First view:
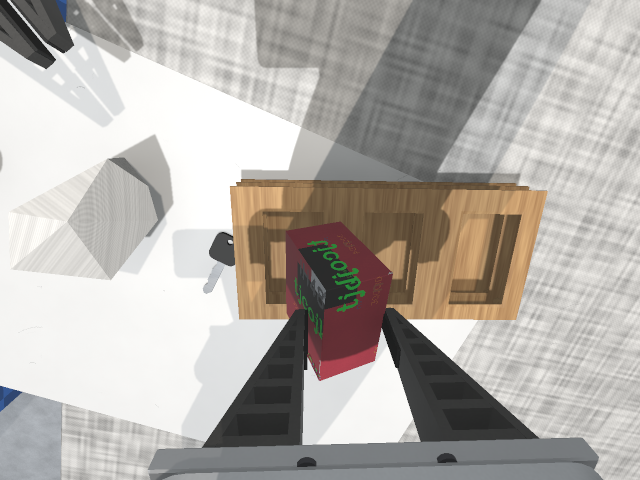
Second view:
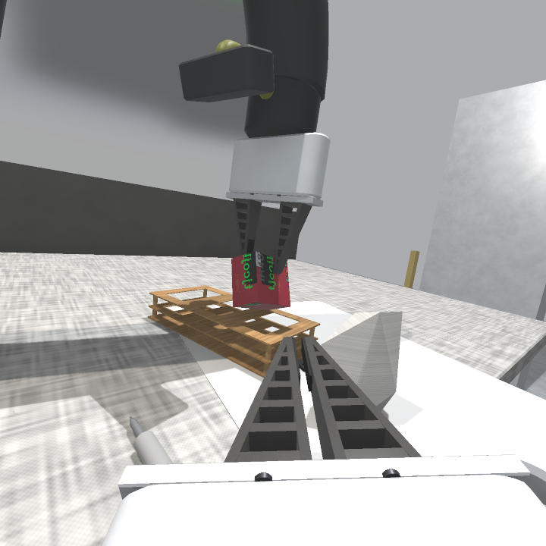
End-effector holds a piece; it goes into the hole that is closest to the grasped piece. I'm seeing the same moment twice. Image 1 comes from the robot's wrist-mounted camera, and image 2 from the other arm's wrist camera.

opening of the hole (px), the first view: (293, 260)
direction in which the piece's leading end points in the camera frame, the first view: [-0.40, -0.49, 0.77]
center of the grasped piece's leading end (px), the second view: (263, 306)
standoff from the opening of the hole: 12.3 mm
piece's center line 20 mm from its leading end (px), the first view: (326, 290)
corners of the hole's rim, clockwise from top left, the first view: (262, 211), (323, 212), (321, 304), (266, 304)
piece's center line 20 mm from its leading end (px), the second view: (262, 287)
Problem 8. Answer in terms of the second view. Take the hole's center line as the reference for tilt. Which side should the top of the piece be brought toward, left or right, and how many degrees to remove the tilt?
Right, 10°
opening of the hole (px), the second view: (270, 321)
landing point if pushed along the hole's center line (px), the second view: (261, 318)
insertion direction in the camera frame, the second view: [-0.12, 0.98, 0.17]
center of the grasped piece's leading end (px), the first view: (311, 269)
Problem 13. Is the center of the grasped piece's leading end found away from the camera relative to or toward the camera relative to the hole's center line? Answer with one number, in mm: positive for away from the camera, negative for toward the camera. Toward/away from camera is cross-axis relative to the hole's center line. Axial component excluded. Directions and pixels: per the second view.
6.7
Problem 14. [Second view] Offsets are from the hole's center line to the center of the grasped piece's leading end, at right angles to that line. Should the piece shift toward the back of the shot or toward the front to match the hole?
Toward the front
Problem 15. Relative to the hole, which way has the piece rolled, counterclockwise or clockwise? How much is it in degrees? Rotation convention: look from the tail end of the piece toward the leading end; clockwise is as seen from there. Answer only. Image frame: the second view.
1 degree counterclockwise
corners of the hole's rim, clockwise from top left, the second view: (236, 322), (274, 311), (300, 320), (265, 333)
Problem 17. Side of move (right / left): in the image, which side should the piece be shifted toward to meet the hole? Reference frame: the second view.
Right
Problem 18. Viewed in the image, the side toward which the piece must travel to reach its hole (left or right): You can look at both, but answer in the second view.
Right
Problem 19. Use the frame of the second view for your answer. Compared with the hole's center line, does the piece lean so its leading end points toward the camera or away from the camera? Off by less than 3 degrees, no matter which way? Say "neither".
toward
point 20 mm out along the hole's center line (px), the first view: (291, 274)
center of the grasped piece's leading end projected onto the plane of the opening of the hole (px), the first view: (311, 260)
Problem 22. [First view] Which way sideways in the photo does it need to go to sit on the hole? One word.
left
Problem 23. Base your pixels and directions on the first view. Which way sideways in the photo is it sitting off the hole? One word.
right
